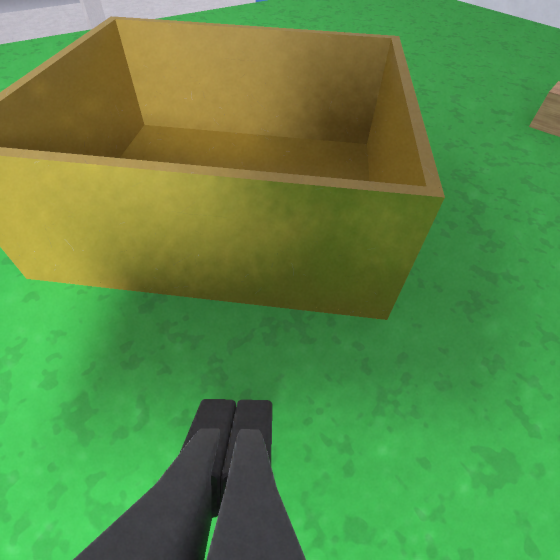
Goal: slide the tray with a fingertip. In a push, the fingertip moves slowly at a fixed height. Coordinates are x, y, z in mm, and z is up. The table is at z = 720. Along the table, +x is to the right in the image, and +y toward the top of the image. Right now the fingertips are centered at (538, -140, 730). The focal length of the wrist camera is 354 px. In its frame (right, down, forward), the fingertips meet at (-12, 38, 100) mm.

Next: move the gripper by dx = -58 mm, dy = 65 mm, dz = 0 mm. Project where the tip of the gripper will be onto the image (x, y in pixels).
(102, 247)

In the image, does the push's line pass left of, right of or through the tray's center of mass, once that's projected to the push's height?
Left of it

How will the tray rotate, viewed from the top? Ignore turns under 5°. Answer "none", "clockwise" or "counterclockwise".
clockwise

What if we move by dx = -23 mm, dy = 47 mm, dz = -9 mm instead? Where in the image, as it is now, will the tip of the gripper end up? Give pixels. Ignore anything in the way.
(187, 298)
